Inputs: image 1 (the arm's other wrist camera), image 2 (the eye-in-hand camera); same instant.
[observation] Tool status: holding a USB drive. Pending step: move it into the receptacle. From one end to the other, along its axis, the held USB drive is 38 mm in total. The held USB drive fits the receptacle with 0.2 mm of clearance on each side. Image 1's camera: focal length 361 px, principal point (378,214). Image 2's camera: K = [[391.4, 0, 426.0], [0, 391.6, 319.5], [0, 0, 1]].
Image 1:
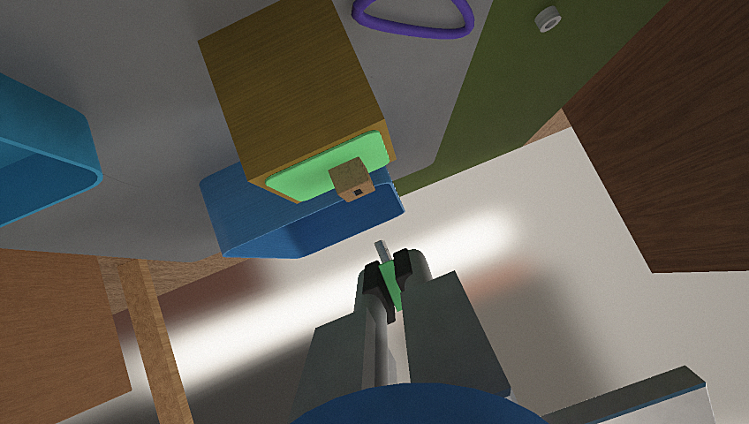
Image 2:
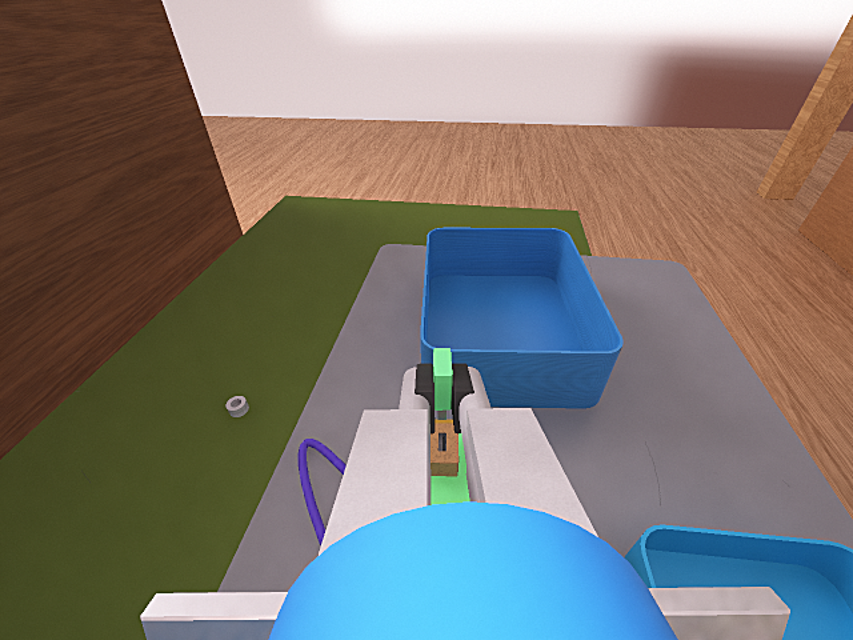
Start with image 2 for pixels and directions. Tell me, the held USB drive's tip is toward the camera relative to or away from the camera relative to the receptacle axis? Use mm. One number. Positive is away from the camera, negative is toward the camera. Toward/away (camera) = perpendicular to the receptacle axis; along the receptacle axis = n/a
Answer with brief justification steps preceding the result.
Image 2: tip at (441,410), receptacle at (442,441)
Image 1: tip at (379,241), receptacle at (357,192)
Let g be the gap along the axis, d the offset away from image 2's camera, and s the offset to the right in image 2
s ≈ -0.7 mm
In image 2 it looks 15.9 mm out along the axis: 0.54 g + 0.84 d = 15.9
In image 1 it looks 29.6 mm out along the axis: 0.97 g + 0.25 d + 0.02 s = 29.6
Solving: g = 30.7 mm, d = -0.8 mm
=> -0.8
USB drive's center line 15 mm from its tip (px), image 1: (389,267)
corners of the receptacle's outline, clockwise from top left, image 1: (351,192), (359,188), (363,192), (356,196)
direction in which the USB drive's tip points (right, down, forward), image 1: [-0.38, -0.91, 0.17]
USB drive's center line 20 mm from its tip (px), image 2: (442,386)
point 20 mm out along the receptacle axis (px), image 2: (442,421)
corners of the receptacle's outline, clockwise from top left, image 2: (438,432), (446,432), (446,451), (438,451)
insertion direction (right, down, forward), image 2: [0.01, 0.77, 0.64]
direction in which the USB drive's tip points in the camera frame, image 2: [0.01, 0.77, 0.64]
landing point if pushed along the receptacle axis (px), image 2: (441,443)
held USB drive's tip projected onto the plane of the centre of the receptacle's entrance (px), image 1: (358,191)
